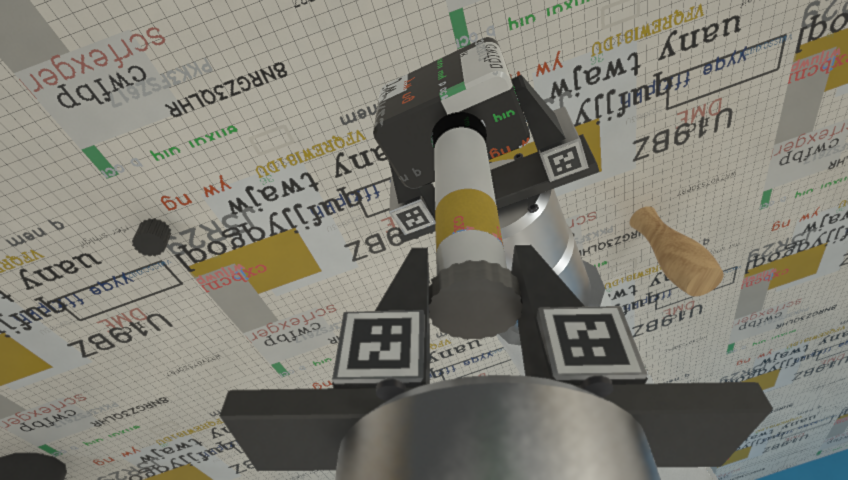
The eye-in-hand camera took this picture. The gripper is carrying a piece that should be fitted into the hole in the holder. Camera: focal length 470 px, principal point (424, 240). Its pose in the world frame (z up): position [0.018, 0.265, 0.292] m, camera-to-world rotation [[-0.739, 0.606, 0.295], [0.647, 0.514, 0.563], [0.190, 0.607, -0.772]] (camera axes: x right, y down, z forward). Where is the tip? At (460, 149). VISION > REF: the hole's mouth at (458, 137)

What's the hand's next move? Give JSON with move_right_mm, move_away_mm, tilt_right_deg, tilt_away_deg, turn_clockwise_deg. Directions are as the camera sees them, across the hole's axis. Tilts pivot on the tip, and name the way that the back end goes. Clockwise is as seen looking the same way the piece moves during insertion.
{"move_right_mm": 0.0, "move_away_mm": 0.3, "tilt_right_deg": 0, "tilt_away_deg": 0, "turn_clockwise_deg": 0}
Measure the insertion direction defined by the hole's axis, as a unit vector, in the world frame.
[-0.19, 0.07, -0.98]
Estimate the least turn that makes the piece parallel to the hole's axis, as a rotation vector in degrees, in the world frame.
[0, 0, 0]
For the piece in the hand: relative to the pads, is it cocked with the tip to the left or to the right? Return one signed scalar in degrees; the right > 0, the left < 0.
0.0
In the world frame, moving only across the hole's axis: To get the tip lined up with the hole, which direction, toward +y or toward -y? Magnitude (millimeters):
0.2 mm +y
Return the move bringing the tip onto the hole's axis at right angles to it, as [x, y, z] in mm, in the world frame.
[0.1, 0.2, 0.0]
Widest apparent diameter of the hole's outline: 56 px
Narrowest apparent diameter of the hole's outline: 49 px
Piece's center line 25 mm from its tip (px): (463, 190)
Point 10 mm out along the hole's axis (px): (460, 151)
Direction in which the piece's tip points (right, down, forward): [0.01, -0.67, 0.74]
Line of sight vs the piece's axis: 31.5°
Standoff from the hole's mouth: 9.0 mm
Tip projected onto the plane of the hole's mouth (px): (458, 136)
